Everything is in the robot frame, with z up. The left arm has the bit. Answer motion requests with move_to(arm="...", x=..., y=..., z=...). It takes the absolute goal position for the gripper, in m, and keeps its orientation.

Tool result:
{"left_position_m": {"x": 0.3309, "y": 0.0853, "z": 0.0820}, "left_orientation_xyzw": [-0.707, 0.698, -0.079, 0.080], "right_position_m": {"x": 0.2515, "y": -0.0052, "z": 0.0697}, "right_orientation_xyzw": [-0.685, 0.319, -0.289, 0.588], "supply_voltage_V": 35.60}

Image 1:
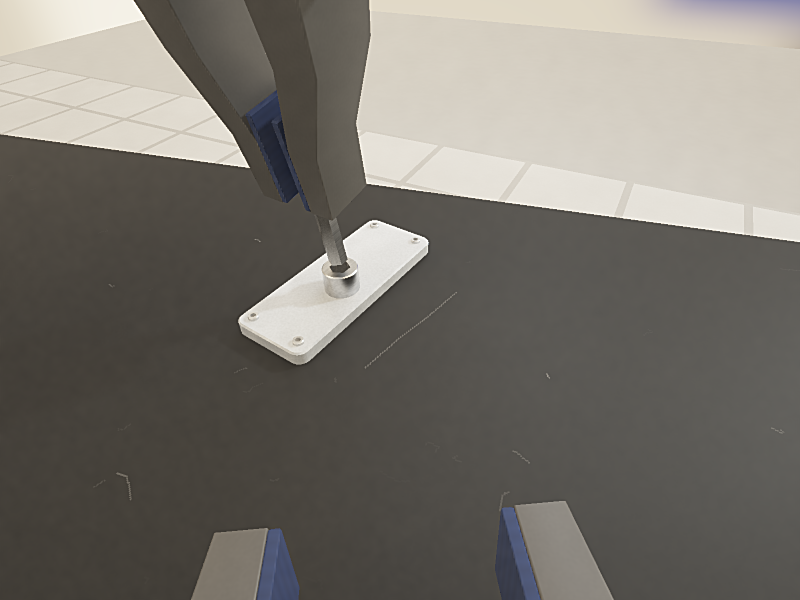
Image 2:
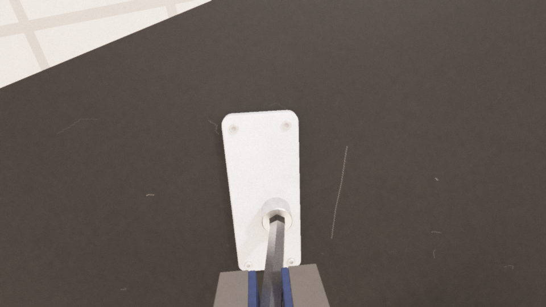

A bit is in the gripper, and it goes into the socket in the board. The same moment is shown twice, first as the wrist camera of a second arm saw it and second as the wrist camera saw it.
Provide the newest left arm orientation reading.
[-0.707, 0.698, -0.079, 0.080]

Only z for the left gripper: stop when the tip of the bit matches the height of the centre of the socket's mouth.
move_to(arm="left", x=0.3309, y=0.0853, z=0.0790)

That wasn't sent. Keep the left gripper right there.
move_to(arm="left", x=0.3309, y=0.0853, z=0.0820)
